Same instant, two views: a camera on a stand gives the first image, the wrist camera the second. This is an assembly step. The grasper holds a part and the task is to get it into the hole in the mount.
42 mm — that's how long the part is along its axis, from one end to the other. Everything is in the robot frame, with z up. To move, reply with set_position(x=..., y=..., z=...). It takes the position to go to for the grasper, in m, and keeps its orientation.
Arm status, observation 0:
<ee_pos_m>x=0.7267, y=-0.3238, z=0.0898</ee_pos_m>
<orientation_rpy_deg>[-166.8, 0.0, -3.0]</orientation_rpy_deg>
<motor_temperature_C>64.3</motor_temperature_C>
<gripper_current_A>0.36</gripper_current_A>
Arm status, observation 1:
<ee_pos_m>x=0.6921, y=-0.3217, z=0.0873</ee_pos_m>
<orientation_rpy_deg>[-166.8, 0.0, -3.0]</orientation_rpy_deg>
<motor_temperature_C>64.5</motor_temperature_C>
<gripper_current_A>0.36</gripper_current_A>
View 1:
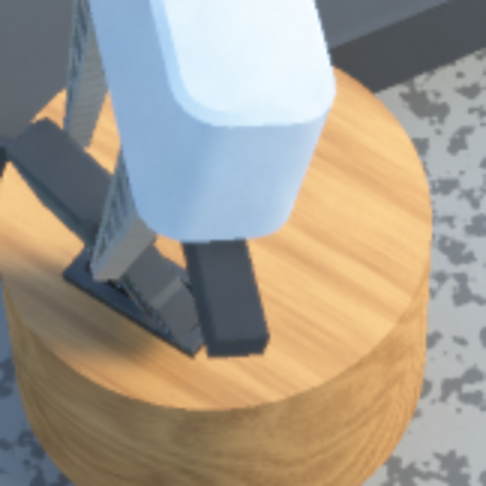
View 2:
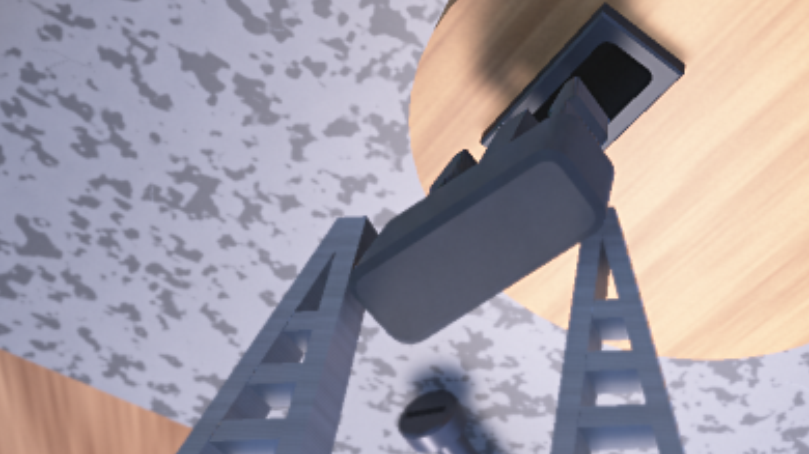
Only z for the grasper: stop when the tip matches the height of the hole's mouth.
set_position(x=0.6921, y=-0.3217, z=0.0827)
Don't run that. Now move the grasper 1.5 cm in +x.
set_position(x=0.7071, y=-0.3217, z=0.0873)
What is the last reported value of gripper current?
0.36 A
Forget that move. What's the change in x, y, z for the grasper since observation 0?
x=-0.0346, y=0.0021, z=-0.0025
